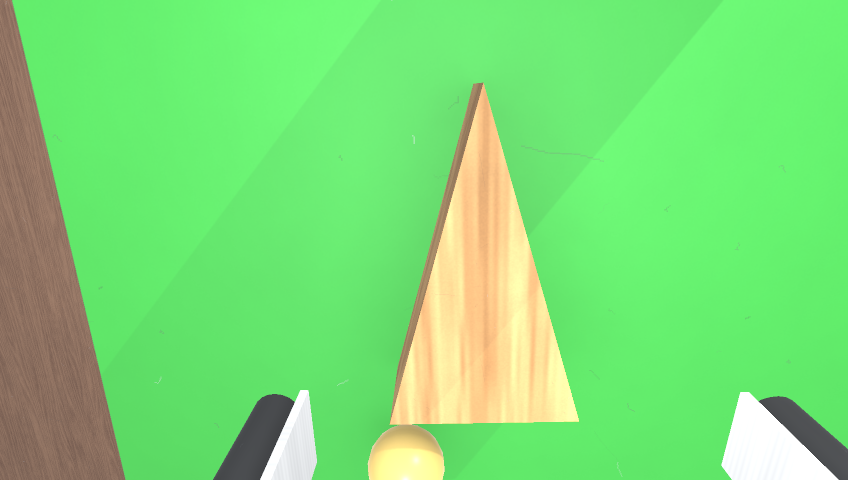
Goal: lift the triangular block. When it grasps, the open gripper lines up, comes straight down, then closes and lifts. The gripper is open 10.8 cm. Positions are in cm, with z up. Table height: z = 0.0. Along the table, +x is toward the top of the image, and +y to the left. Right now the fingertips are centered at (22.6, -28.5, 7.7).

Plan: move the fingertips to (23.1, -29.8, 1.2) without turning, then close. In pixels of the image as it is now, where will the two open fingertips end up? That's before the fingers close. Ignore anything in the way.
(388, 299) and (662, 298)

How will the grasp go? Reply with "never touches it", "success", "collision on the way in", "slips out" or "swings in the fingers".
success
